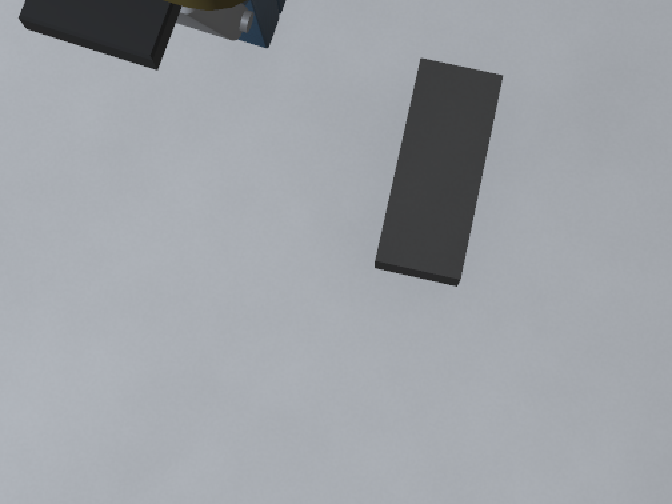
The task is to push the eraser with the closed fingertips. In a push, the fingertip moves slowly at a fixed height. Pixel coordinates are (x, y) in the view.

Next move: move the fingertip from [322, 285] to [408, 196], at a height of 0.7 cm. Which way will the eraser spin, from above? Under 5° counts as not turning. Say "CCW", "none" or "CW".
CCW
